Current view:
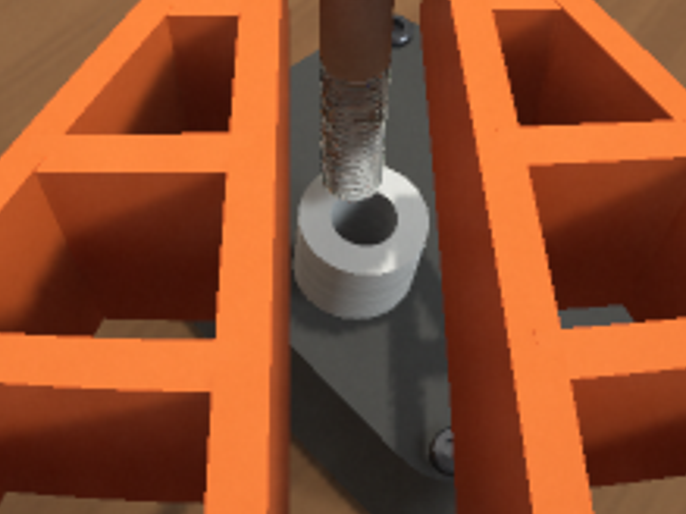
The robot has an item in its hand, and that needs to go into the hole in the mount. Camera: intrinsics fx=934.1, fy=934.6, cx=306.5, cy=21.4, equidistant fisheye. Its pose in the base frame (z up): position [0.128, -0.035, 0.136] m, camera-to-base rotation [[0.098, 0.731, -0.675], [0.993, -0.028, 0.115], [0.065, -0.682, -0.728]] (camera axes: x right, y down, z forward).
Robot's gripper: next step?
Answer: Swing the item's upper end 5° right, pivoting on its tip. Move the item 3 mm right and 3 mm to the near side. Then push it straight in.
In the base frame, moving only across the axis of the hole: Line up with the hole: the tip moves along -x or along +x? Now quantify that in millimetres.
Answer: +x, 3 mm
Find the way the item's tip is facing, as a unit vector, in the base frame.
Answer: [0.01, 0.09, -1.00]
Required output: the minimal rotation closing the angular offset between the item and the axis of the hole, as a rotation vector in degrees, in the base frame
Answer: [-5, 0, 0]
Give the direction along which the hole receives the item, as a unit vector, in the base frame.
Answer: [0.00, 0.00, -1.00]
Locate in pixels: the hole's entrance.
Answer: (364, 216)
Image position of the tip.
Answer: (351, 177)
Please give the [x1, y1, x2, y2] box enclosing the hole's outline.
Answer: [330, 188, 397, 246]
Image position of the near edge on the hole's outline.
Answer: (358, 245)
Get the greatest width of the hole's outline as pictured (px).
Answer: 67 px
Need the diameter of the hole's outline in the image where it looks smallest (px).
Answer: 57 px
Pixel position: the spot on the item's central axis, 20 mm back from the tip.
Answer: (354, 80)
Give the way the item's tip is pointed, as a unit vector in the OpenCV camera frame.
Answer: [0.02, 0.68, 0.73]
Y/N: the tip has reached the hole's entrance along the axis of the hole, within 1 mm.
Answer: no
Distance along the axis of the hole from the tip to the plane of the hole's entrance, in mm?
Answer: 5 mm
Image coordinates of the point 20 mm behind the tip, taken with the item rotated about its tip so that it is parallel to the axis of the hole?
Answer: (369, 80)
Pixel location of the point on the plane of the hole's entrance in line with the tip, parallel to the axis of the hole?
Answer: (348, 196)
